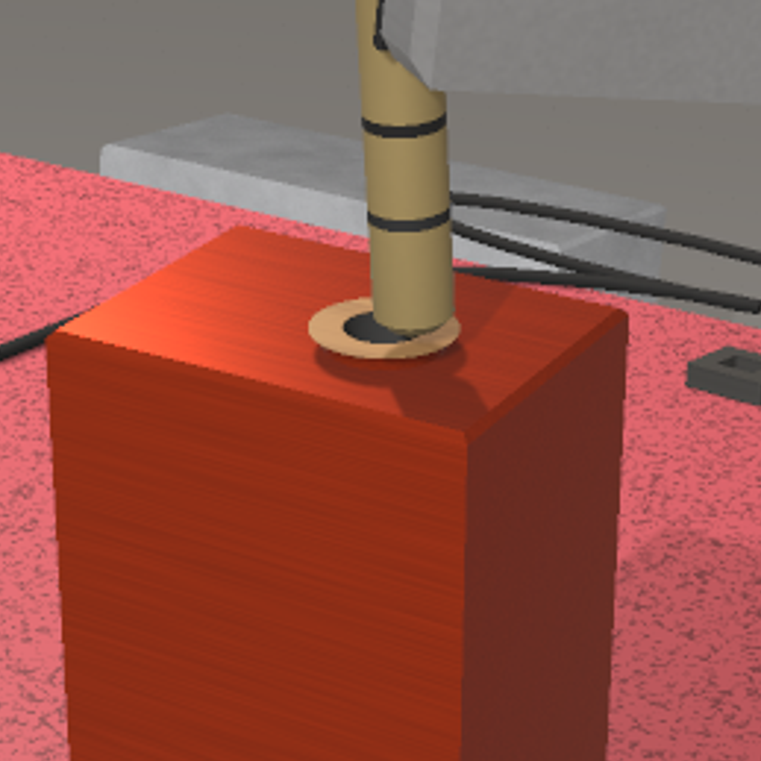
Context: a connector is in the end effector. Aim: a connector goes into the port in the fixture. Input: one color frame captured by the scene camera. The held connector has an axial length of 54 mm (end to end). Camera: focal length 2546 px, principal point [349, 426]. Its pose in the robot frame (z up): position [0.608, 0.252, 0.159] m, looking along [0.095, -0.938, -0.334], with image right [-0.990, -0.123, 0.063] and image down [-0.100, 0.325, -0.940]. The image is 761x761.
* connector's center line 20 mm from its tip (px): [402, 78]
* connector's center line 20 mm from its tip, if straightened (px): [417, 76]
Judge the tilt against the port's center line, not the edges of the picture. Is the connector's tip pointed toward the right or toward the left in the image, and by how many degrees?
Toward the right, 3°
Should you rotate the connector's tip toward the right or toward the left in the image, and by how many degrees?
Toward the left, 3°
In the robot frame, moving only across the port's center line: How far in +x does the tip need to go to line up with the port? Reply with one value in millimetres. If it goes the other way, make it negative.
2.7
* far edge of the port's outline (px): [384, 311]
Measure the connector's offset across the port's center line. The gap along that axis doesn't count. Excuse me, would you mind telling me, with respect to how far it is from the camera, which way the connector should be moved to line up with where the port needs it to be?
Farther from the camera
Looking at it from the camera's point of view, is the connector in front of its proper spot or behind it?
front
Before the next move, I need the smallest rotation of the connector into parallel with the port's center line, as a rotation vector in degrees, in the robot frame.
[2, -3, 0]
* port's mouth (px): [384, 327]
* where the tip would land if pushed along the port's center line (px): [414, 342]
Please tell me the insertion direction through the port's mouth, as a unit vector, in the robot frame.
[-0.05, -0.12, -0.99]
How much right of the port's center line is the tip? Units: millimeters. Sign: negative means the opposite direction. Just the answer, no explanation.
2.4
